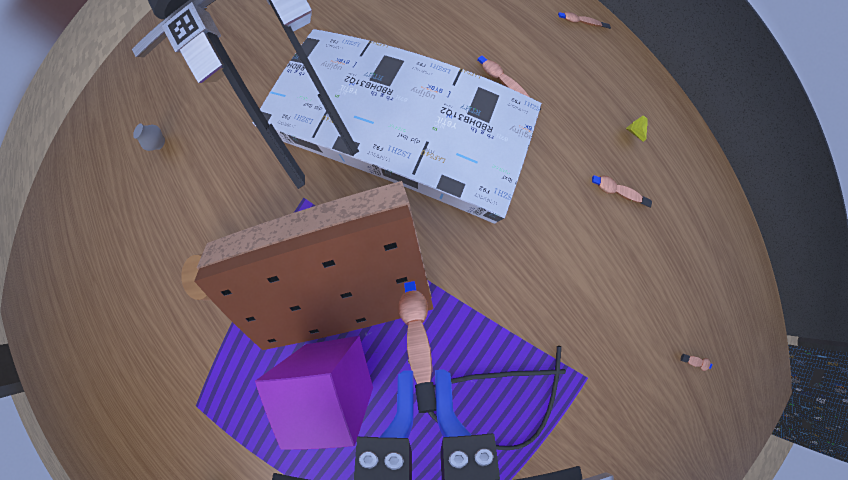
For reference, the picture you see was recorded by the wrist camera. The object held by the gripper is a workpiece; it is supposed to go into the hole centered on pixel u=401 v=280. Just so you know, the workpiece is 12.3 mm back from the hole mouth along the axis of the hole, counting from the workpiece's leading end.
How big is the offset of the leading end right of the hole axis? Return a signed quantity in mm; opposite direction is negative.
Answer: +4

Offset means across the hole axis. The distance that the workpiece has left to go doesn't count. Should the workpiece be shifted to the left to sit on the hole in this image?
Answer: Yes

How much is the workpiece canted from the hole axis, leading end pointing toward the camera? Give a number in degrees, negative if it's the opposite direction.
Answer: 0

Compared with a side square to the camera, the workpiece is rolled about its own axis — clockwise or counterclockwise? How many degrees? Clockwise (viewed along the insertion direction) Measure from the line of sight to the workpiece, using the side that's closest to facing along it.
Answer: Can't tell exactly from this view: probably between 11° clockwise and 26° counterclockwise. A closer look or another angle would help.

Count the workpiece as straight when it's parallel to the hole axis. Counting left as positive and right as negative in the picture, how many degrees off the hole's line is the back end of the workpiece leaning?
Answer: 5°

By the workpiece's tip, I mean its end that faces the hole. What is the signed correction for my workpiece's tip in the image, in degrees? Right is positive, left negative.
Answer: -5°

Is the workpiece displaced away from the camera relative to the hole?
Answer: No

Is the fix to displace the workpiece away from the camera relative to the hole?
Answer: Yes

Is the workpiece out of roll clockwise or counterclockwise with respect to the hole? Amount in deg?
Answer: Can't tell exactly from this view: probably between 28° clockwise and 10° counterclockwise. I'd look again from closer, or from another side.

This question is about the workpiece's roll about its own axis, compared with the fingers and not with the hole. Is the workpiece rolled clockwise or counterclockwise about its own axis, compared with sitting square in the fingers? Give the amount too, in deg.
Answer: Unclear from this view: somewhere between 24° clockwise and 13° counterclockwise. A closer look or another angle would help.

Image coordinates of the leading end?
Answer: (409, 283)

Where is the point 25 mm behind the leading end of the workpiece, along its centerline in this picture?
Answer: (415, 326)

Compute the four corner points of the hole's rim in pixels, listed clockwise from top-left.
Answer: (395, 279), (406, 276), (407, 281), (397, 283)

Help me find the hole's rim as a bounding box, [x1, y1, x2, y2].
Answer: [395, 276, 407, 283]

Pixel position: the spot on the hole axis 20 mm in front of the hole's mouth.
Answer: (408, 309)

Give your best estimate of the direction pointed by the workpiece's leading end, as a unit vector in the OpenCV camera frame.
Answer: [-0.13, -0.66, 0.74]

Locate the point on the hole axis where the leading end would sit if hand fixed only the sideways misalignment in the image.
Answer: (405, 297)

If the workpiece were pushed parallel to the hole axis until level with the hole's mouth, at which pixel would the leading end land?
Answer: (405, 266)
